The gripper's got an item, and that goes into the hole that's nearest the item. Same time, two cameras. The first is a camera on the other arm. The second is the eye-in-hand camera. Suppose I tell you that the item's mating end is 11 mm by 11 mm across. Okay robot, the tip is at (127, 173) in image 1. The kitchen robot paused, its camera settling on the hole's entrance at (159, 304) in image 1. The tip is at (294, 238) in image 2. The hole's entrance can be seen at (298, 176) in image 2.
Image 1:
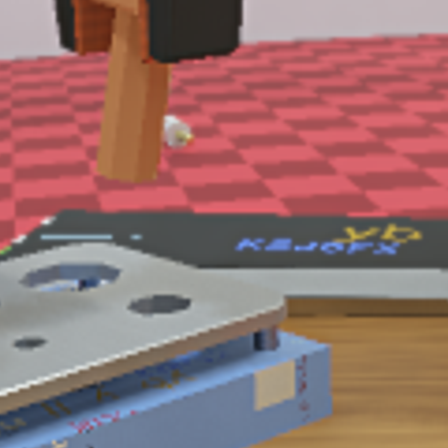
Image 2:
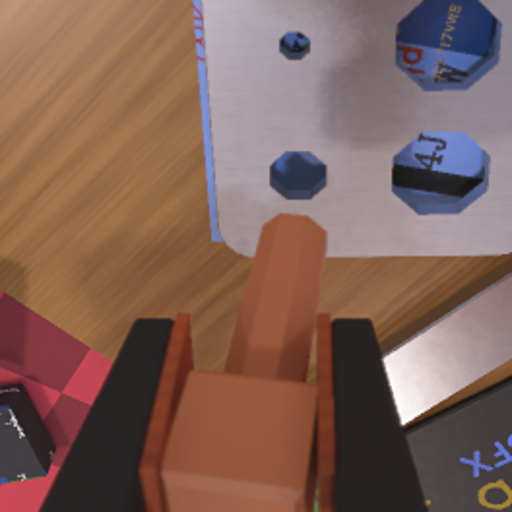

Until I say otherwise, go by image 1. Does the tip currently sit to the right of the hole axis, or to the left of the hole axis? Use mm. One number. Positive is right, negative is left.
-4.6
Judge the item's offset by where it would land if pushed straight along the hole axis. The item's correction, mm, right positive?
4.6 mm
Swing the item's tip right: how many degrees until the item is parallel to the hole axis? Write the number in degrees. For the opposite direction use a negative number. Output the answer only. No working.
10
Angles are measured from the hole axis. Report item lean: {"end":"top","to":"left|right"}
{"end":"top","to":"right"}
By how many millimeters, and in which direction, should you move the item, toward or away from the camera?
3.3 mm away from the camera
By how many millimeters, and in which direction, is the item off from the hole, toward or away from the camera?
3.3 mm toward the camera
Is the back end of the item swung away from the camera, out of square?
No
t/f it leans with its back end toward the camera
true
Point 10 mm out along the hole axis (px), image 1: (156, 254)
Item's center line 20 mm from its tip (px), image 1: (140, 67)
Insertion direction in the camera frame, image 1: [0.03, 0.94, 0.35]
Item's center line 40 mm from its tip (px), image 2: (242, 485)
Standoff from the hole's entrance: 26.5 mm
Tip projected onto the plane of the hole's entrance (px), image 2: (298, 152)
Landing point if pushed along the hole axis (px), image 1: (135, 311)
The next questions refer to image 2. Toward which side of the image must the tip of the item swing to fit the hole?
Left
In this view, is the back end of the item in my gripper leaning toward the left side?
Yes
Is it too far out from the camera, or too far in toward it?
Too far in toward the camera, 5.7 mm.
